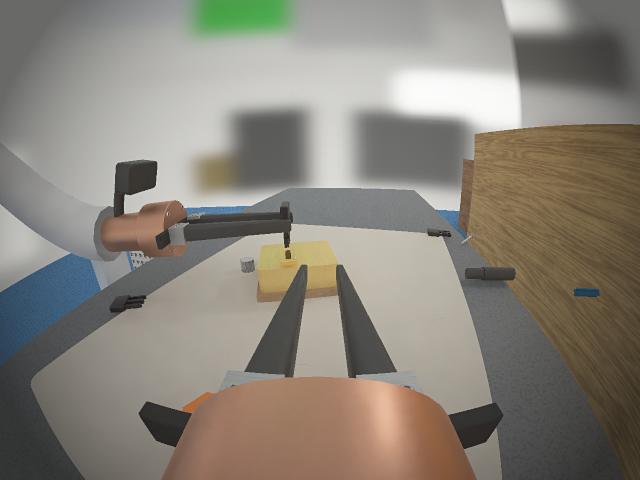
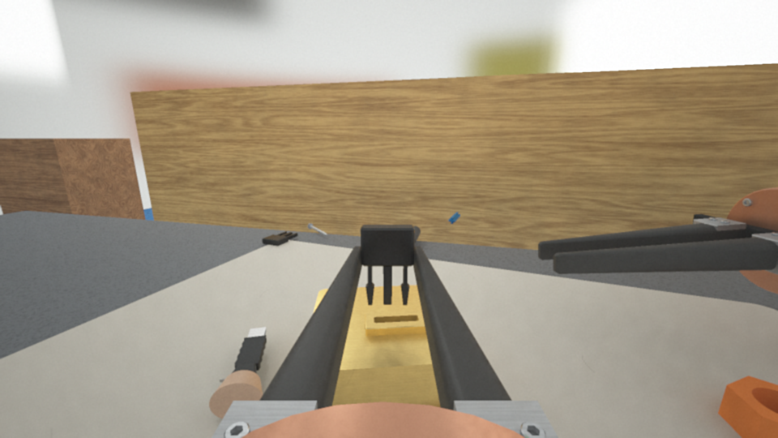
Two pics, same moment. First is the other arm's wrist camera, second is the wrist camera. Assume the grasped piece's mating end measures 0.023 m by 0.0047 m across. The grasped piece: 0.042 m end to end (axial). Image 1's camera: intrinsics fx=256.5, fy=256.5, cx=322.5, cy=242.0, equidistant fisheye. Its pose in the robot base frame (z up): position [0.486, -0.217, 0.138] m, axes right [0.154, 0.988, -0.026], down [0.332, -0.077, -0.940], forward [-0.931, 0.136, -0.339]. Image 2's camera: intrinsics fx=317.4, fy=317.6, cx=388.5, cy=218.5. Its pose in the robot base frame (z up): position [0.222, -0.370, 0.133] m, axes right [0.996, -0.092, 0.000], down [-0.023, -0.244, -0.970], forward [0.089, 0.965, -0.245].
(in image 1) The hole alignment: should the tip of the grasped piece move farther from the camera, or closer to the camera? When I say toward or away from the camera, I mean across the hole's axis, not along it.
closer
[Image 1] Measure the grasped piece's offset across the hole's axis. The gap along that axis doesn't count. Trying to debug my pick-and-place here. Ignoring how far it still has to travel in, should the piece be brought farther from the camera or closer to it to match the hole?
Closer
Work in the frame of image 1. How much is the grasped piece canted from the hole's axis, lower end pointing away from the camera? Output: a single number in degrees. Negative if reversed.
0.0
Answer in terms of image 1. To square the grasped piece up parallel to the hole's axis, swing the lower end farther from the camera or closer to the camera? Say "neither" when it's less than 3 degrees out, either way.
neither
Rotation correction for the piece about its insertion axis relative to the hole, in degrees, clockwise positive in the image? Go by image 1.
-5.3
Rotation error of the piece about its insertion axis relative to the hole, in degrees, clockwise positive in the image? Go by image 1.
+5.3
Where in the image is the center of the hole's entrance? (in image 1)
(288, 254)
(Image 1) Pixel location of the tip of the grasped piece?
(287, 244)
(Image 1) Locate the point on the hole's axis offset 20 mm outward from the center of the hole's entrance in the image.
(286, 236)
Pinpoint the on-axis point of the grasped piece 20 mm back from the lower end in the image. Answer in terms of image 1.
(286, 225)
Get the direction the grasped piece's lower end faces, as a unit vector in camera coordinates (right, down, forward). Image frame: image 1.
[0.03, 0.94, 0.34]
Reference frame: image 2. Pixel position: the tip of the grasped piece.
(387, 303)
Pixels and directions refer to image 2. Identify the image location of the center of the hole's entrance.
(396, 318)
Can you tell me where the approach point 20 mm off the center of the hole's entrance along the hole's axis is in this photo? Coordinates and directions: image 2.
(396, 284)
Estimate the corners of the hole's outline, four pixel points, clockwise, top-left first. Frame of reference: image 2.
(373, 317), (417, 314), (419, 320), (374, 323)
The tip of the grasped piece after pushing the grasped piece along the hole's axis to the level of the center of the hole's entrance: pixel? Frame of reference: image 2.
(387, 319)
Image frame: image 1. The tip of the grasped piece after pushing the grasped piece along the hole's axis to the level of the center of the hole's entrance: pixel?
(288, 252)
